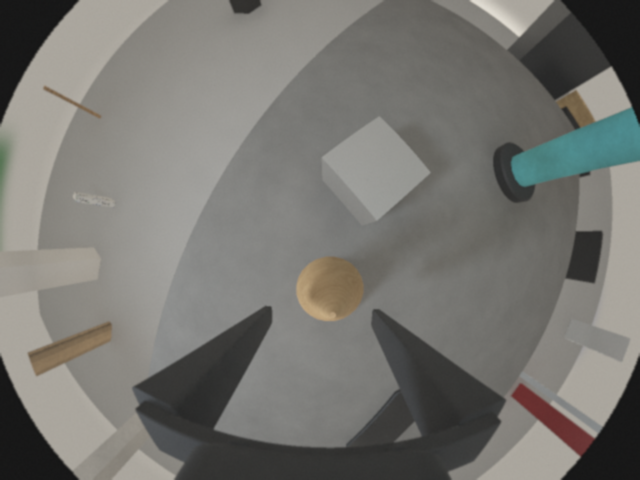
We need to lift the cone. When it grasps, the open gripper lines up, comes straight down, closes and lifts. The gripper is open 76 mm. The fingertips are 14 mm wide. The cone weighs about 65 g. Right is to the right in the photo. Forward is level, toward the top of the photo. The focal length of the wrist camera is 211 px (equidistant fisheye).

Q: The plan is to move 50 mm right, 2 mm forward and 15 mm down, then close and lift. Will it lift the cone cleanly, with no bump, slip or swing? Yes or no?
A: No
